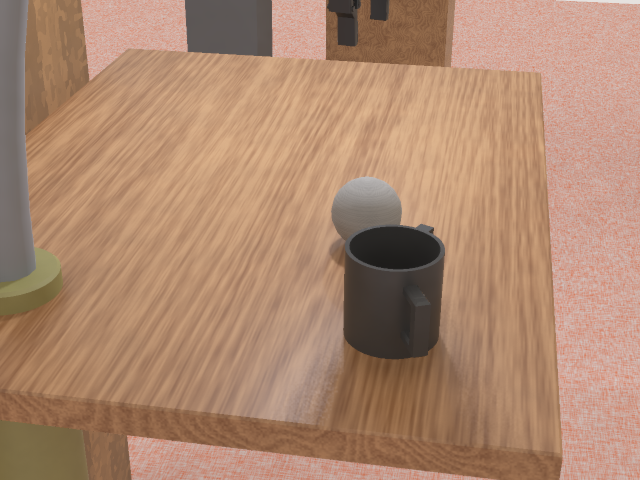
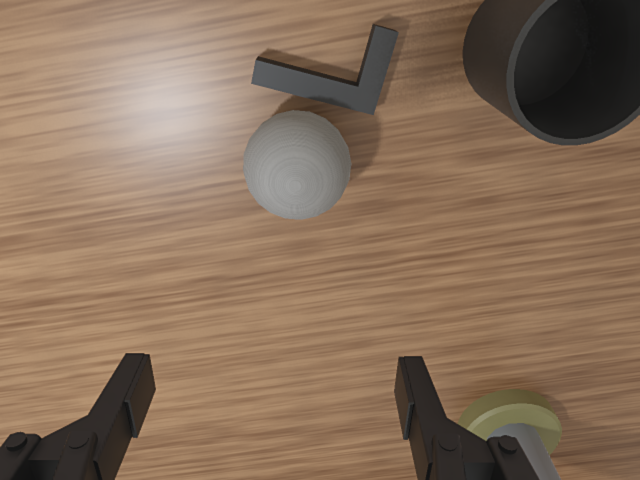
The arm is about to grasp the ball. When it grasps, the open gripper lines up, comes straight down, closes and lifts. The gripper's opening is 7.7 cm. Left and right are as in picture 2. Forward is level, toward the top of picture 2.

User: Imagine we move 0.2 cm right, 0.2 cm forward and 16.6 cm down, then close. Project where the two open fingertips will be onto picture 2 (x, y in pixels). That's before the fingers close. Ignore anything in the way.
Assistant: [233, 177] and [359, 179]

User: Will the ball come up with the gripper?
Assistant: Yes

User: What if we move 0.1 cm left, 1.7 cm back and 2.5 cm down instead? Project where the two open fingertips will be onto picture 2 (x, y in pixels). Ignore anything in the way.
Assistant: [176, 359] and [380, 362]

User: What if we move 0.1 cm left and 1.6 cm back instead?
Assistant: [157, 407] and [389, 409]

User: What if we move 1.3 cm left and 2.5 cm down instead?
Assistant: [135, 323] and [349, 326]

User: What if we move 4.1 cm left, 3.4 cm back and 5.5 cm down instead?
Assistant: [108, 342] and [281, 344]
